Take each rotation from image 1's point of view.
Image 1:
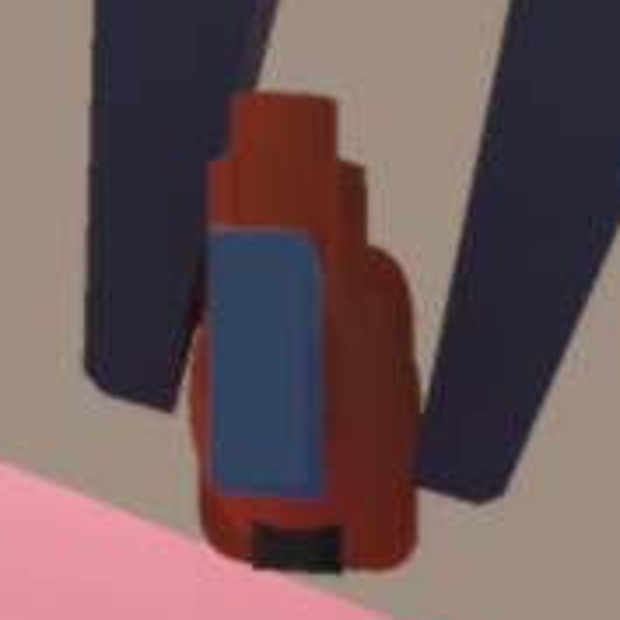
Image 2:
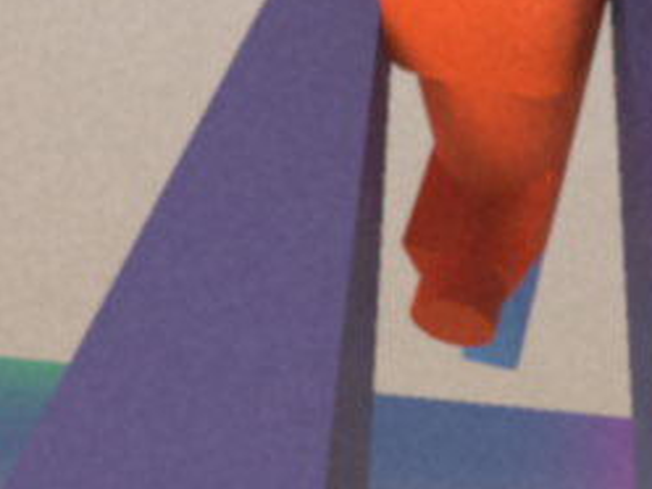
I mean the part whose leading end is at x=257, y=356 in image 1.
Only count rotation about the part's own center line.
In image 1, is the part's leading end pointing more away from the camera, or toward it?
toward

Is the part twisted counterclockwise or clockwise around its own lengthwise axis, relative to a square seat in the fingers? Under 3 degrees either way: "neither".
counterclockwise
